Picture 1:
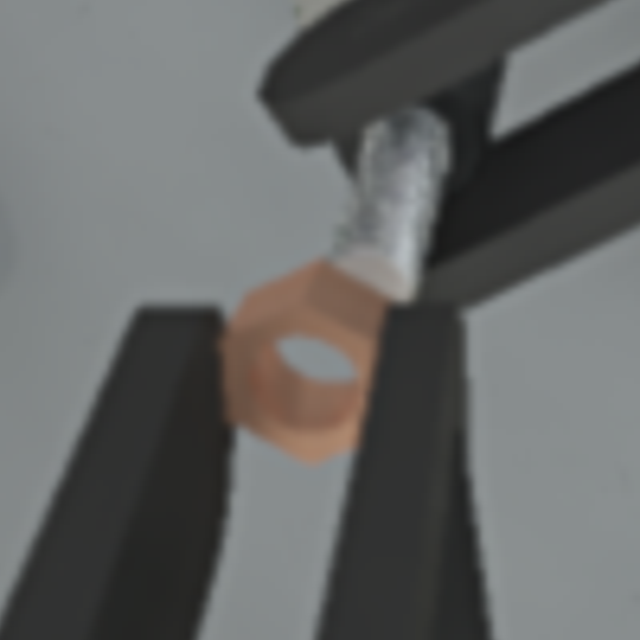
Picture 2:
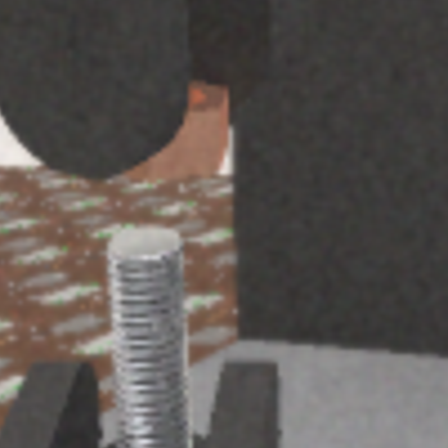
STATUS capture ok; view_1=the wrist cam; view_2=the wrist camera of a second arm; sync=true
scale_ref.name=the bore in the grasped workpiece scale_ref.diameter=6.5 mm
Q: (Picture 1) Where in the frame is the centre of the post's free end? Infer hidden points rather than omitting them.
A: (366, 291)
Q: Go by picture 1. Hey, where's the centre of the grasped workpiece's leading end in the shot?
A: (327, 335)
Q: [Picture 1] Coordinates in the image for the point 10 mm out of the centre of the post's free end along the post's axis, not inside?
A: (338, 385)
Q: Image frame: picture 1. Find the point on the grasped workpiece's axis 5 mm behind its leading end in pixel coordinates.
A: (306, 384)
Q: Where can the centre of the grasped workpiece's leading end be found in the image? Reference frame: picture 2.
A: (161, 160)
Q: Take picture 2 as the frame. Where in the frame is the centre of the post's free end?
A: (145, 241)
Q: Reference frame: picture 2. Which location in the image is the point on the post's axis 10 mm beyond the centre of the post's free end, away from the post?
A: (138, 119)
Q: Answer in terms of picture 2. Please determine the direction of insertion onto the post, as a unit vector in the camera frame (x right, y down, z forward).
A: [0.00, 0.96, 0.27]
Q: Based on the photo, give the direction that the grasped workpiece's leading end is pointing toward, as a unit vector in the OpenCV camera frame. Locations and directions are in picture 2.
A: [-0.03, 0.98, 0.21]
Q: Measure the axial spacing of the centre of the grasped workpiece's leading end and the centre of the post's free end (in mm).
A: 6.4 mm
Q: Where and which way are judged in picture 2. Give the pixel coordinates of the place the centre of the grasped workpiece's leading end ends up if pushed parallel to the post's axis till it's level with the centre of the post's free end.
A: (164, 237)
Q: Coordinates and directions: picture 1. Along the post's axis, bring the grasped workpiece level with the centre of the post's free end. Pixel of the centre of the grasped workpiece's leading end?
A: (345, 277)
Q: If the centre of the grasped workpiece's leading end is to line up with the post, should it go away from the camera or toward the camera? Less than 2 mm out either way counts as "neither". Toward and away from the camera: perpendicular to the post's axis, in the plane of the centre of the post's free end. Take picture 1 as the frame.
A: neither
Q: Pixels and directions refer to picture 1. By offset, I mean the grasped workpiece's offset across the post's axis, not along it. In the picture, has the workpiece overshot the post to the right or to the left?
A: It has overshot to the left.
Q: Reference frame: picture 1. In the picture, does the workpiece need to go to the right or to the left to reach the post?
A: It needs to go to the right.
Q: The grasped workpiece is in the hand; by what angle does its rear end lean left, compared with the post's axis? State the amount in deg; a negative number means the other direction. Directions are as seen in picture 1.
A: +4
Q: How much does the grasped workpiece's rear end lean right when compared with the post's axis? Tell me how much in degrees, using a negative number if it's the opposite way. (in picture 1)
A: -4
